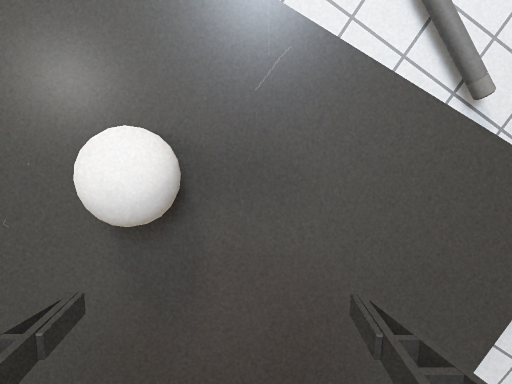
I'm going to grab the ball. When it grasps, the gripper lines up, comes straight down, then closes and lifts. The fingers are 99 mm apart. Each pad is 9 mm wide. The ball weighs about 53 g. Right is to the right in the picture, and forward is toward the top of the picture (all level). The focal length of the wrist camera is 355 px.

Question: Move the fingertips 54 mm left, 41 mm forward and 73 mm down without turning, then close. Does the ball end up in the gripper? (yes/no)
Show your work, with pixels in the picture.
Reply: Open fingertips: [39, 171] and [219, 173]
Their height above the table: 27 mm
Way in: clear.
The fingers overlap it by 28 mm from their tips.
Width at the pads: 55 mm
Once gripped, the pads press on it head-on.
Weight: about 53 g
Center of mass: [129, 176], 2 mm horizontally from the middle of where it's gripped
The pads can hold that.
Answer: yes
